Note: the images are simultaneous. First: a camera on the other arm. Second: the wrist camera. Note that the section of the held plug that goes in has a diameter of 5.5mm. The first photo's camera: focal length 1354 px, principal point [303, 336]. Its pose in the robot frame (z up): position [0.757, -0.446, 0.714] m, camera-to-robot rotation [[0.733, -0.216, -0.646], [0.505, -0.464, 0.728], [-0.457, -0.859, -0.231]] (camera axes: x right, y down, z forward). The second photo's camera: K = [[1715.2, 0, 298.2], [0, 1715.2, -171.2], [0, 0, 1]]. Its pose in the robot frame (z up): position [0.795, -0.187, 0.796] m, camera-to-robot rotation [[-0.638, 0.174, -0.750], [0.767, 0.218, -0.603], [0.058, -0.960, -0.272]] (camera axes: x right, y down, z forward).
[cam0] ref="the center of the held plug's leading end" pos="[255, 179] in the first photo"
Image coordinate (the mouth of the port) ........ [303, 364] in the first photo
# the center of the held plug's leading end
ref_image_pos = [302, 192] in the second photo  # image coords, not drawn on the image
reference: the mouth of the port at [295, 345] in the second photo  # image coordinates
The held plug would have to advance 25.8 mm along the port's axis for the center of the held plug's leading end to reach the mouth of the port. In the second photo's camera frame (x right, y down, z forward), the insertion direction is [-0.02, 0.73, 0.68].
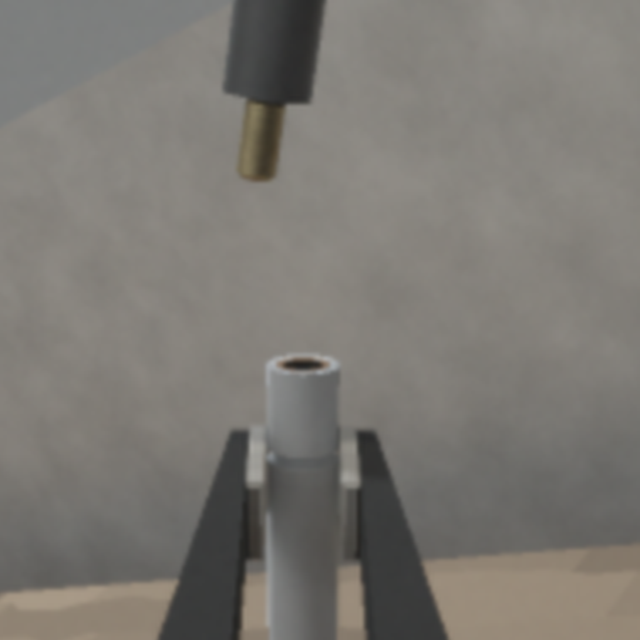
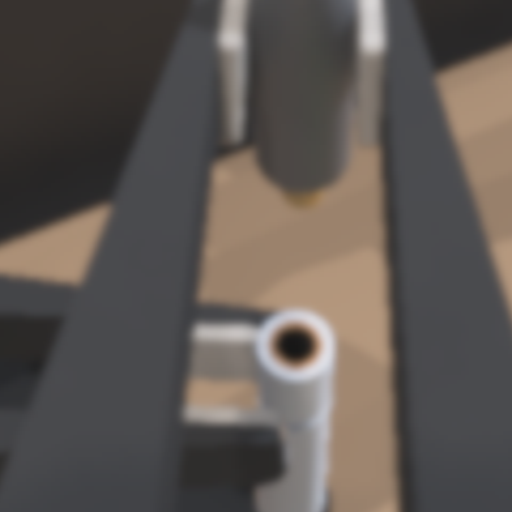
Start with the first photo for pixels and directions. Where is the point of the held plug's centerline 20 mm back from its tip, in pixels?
[276, 27]

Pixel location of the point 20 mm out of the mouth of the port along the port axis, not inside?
[303, 221]

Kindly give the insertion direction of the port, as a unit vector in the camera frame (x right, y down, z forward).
[0.00, 0.97, 0.25]

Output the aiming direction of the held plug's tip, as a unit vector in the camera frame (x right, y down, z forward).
[-0.14, 0.96, 0.26]

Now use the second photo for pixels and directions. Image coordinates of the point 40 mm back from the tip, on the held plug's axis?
[302, 20]

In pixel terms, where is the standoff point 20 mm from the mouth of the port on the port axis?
[298, 261]

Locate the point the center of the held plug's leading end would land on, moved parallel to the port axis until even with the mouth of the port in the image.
[298, 303]

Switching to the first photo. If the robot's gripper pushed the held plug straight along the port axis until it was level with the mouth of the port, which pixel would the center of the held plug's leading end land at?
[257, 365]

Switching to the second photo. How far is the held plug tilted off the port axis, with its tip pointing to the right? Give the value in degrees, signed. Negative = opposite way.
1

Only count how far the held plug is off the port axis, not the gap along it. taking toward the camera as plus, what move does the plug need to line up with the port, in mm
+6.4 mm

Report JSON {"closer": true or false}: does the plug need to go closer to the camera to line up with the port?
{"closer": true}

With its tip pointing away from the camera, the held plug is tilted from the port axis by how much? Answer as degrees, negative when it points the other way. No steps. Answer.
8

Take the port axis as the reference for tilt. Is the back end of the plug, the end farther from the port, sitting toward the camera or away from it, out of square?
Toward the camera
